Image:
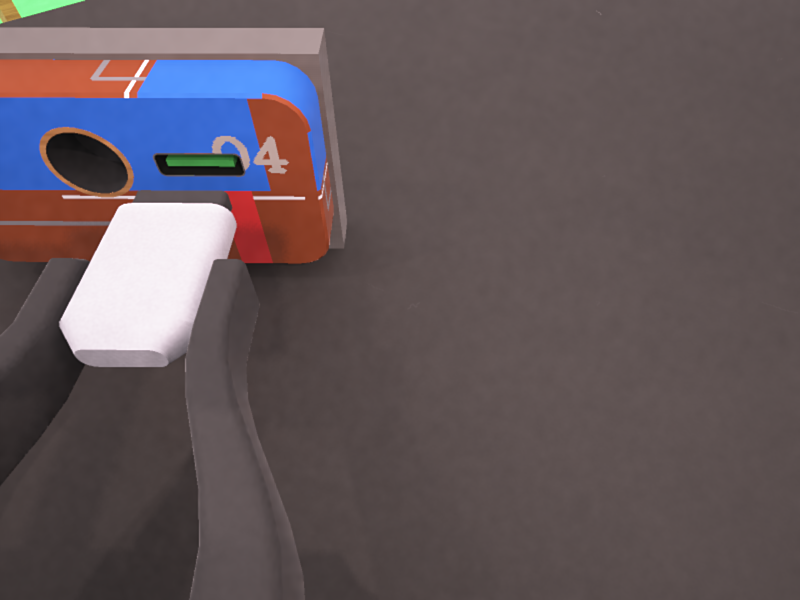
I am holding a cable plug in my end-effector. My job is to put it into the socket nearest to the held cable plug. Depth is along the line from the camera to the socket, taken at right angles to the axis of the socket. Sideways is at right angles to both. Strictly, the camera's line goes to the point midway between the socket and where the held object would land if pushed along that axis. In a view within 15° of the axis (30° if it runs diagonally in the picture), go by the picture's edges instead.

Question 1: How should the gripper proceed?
It's lined up and straight, so push it straight in.
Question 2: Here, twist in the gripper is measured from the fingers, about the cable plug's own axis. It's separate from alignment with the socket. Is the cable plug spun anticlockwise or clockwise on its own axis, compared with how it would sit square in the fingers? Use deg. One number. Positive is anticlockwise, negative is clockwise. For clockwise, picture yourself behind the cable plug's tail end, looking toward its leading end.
0.0
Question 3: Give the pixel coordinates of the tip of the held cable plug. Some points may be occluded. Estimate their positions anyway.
(185, 199)
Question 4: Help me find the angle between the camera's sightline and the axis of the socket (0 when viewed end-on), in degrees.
42.2°
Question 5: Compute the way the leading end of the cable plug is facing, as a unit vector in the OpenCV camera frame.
[0.01, -0.79, 0.61]
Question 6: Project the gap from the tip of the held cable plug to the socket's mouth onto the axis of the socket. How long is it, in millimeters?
13.6 mm
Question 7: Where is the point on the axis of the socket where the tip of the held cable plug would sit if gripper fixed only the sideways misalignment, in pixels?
(185, 199)
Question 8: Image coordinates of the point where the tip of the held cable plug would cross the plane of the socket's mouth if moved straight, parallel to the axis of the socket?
(199, 165)
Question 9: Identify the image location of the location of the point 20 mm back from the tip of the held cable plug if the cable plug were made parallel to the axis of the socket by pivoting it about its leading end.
(161, 260)
